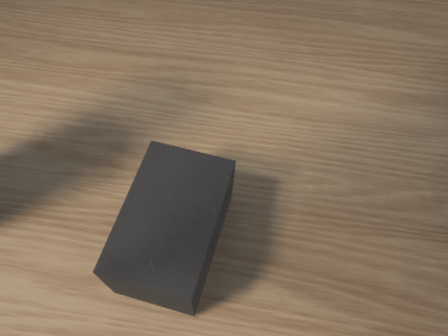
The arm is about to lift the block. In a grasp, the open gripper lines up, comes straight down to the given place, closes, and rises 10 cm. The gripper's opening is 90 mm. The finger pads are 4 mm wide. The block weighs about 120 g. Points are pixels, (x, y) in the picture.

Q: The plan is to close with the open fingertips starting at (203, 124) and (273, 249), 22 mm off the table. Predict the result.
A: It slips out as the fingers close.
